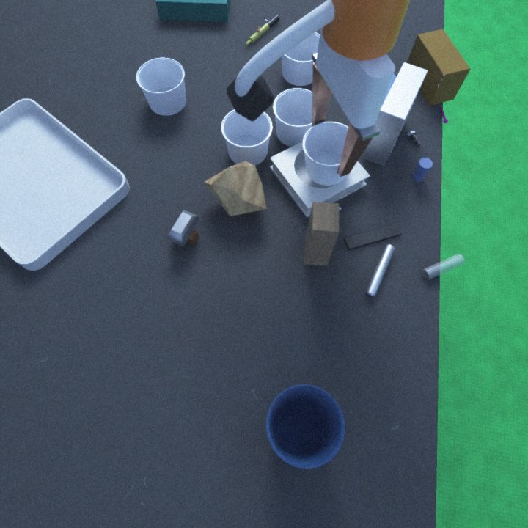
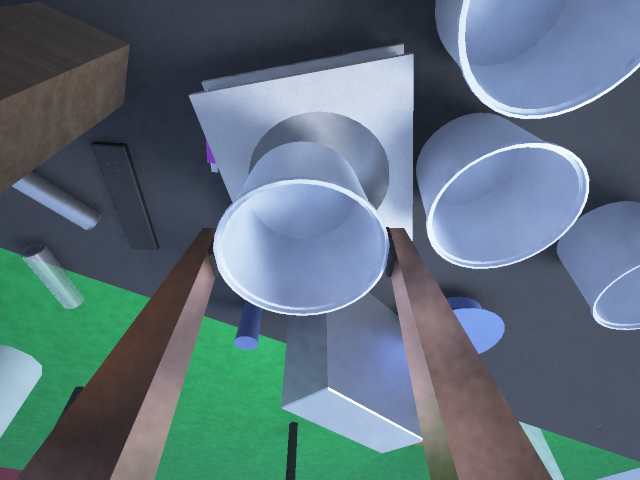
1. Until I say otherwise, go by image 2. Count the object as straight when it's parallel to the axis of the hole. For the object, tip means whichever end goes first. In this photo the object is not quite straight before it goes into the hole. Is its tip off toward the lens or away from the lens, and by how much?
Away from the lens, 3°

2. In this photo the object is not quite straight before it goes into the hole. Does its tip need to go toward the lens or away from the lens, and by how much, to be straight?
Toward the lens, 3°

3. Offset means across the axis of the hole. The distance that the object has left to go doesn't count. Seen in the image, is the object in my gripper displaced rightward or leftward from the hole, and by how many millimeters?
Leftward, 7 mm

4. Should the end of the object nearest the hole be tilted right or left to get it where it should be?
right

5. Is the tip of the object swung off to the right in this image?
No.

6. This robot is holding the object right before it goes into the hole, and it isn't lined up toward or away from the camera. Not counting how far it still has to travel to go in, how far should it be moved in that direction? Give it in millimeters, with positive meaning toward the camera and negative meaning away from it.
+6 mm
